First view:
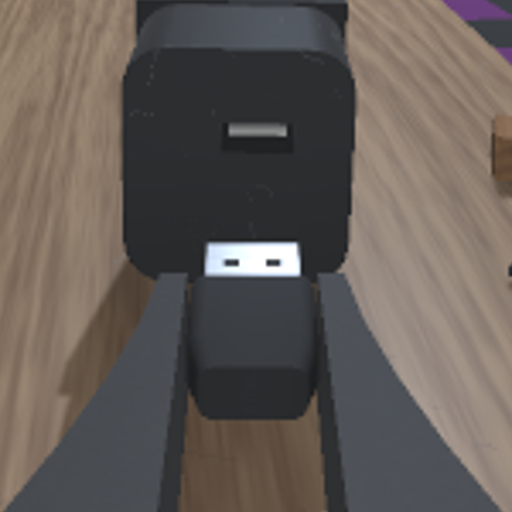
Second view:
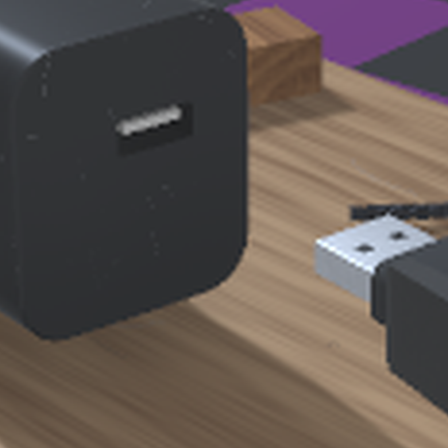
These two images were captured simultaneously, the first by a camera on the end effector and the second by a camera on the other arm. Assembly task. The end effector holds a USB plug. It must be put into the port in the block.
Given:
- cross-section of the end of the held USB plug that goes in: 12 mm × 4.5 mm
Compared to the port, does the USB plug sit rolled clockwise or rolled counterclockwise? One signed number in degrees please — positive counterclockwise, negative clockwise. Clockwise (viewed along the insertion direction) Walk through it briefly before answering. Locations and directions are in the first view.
Across its tip, its midline runs from (206, 258) to (298, 258)
Matched to the port, that would run from (206, 257) to (298, 259)
So it's rolled about 1° counterclockwise
Answer: 1

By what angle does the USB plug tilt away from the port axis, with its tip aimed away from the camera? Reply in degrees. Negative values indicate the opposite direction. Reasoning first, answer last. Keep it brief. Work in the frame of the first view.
If it were straight, the USB plug would be seen about 26° from end-on
It's seen about 26° from end-on
Its tail end leans 26 - 26 = 0°
Answer: 0
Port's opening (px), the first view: (257, 138)
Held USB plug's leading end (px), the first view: (252, 258)
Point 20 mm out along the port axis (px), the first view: (258, 184)
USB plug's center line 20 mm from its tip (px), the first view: (252, 335)
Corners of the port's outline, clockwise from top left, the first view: (219, 122), (296, 124), (295, 153), (219, 152)
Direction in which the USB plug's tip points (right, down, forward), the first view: [0.00, -0.26, 0.97]
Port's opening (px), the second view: (155, 129)
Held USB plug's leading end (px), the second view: (351, 243)
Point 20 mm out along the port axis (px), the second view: (243, 175)
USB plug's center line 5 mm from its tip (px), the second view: (377, 257)
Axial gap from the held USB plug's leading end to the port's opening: 43.5 mm
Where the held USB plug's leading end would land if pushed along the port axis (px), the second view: (150, 136)
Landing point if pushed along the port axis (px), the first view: (252, 142)

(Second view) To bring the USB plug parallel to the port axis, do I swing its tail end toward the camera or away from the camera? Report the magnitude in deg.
0°
